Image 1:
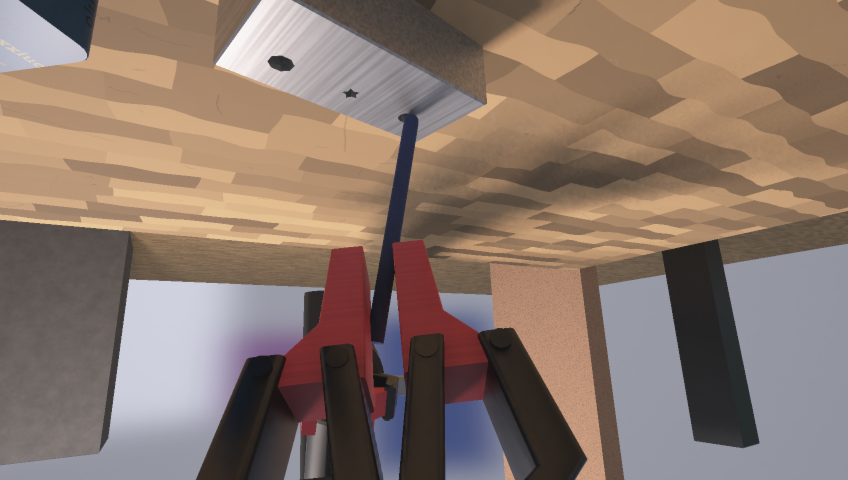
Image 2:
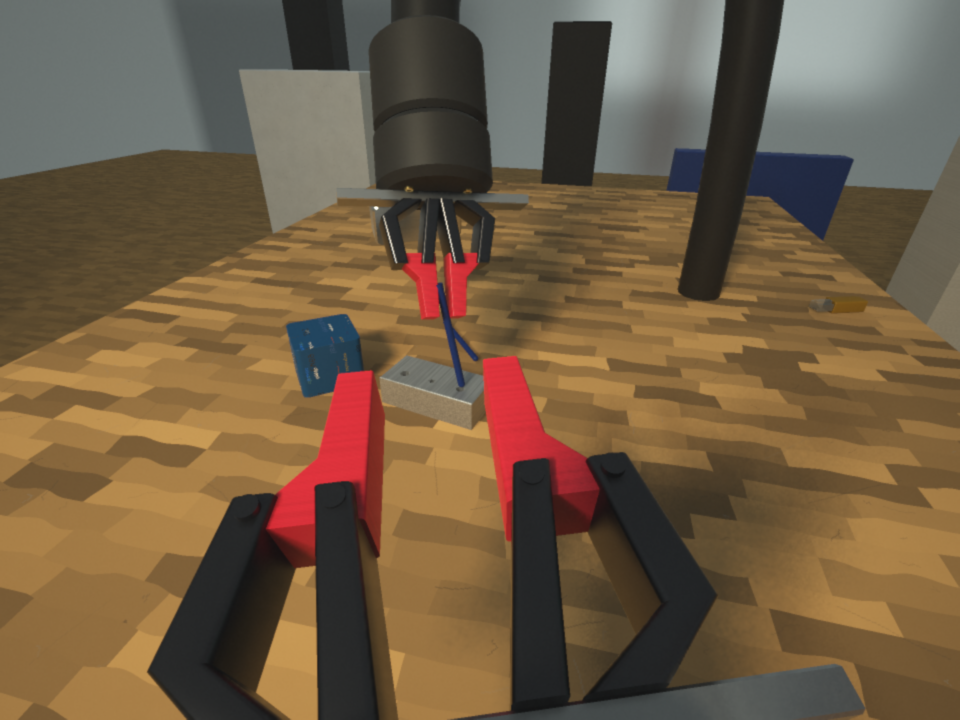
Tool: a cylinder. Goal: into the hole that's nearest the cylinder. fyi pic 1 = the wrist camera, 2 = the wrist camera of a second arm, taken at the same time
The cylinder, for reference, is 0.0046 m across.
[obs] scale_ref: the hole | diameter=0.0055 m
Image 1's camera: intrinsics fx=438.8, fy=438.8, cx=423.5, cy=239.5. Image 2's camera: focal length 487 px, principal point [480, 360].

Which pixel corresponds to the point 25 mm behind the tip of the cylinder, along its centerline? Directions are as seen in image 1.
[400, 187]
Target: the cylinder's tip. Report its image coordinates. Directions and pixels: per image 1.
[412, 115]
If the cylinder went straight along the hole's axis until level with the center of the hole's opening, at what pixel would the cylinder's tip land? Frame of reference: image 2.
[462, 387]
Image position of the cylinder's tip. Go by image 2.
[462, 386]
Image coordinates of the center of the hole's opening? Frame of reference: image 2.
[460, 389]
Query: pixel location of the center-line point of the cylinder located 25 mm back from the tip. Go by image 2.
[454, 352]
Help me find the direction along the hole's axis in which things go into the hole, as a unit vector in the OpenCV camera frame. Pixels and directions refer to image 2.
[-0.01, 0.86, 0.52]
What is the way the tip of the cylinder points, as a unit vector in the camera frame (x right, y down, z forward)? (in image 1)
[0.13, -0.92, 0.36]
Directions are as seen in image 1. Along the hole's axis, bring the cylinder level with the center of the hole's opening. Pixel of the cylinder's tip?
[412, 114]
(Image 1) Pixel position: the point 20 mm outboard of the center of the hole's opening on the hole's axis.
[408, 178]
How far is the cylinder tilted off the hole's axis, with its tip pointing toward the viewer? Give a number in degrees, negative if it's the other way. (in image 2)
4
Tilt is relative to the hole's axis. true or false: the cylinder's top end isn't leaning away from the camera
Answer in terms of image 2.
false
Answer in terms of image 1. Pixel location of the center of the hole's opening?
[406, 118]
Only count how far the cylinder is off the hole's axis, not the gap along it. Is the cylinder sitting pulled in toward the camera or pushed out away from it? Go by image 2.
Pushed out away from the camera, 2.1 mm.
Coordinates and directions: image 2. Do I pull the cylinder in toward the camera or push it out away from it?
Pull it in toward the camera, 2.1 mm.
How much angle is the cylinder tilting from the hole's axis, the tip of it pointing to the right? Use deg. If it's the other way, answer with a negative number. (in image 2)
11
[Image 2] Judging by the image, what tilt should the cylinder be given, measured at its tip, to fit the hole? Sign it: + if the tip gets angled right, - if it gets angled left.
-11°
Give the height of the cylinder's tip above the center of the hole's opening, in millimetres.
0.2
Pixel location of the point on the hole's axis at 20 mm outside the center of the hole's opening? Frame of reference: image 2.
[459, 362]
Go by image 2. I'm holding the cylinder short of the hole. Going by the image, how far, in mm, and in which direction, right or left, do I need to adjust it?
1.2 mm, left
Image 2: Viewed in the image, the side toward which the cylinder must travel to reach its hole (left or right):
Left
